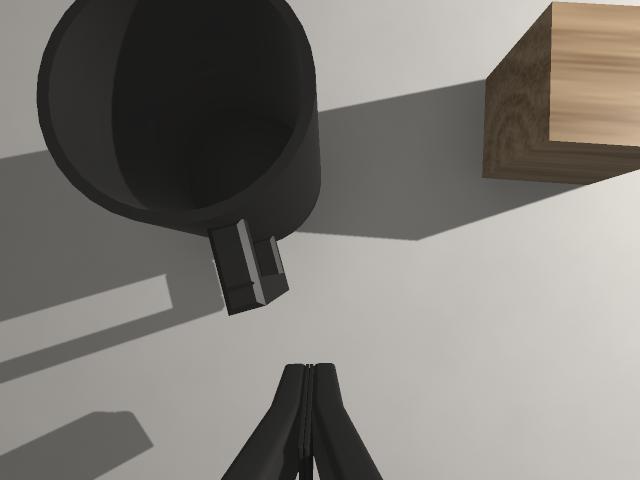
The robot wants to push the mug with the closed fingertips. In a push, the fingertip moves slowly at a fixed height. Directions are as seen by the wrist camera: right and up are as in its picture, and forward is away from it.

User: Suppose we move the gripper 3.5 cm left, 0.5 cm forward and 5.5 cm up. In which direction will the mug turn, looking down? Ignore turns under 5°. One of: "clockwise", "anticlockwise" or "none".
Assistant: clockwise

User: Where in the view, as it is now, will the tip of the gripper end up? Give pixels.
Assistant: [228, 251]

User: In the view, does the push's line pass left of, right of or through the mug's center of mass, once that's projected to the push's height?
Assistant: Left of it
